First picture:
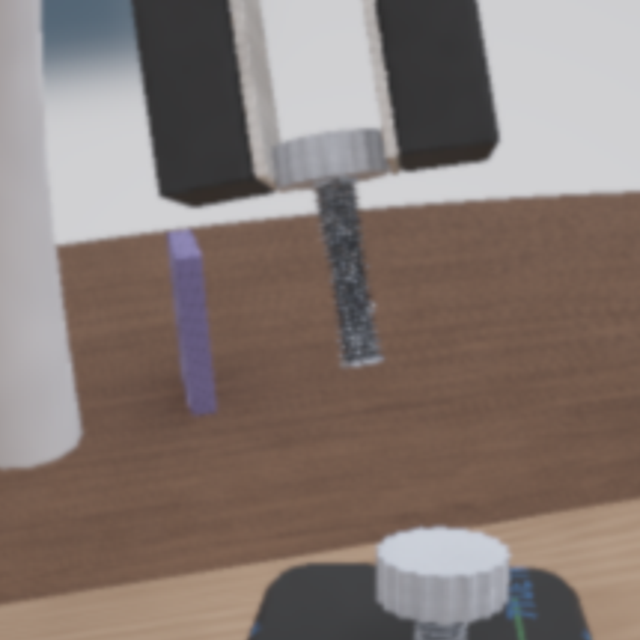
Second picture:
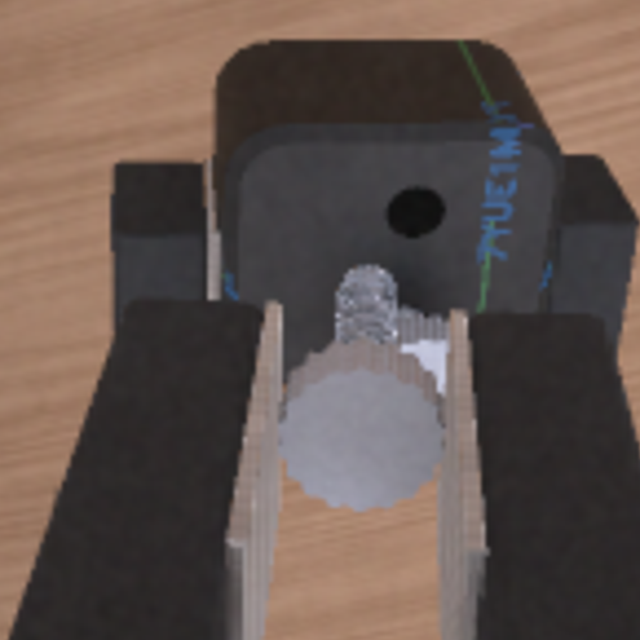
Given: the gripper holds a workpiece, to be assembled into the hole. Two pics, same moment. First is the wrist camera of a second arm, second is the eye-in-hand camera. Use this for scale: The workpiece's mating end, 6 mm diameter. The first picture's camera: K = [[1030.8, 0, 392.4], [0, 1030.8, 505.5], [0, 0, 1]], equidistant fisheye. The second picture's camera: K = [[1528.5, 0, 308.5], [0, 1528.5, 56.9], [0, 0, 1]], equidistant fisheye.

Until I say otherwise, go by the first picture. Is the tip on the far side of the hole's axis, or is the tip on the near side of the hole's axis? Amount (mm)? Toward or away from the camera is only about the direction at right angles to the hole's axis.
7.6 mm to the far side
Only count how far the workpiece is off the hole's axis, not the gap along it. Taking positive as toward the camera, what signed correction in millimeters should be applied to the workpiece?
+7.6 mm
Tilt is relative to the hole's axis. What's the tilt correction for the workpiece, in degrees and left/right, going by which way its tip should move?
9° left
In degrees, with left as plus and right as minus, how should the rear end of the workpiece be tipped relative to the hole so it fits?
-9°
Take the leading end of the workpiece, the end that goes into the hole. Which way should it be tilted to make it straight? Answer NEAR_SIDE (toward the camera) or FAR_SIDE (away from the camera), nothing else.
FAR_SIDE
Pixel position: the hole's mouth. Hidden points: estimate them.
(439, 592)
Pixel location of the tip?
(362, 363)
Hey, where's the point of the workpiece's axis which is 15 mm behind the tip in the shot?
(344, 246)
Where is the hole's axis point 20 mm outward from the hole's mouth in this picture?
(443, 441)
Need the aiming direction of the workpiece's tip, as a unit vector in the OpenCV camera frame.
[0.15, 0.97, 0.21]
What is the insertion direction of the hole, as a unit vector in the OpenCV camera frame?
[-0.01, 0.95, 0.32]
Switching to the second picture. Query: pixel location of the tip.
(367, 290)
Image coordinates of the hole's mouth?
(415, 212)
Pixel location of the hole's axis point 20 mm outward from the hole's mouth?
(446, 304)
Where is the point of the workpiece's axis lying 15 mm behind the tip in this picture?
(364, 362)
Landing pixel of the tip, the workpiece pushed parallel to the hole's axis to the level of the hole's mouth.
(333, 159)
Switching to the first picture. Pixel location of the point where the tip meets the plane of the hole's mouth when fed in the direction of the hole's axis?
(362, 568)
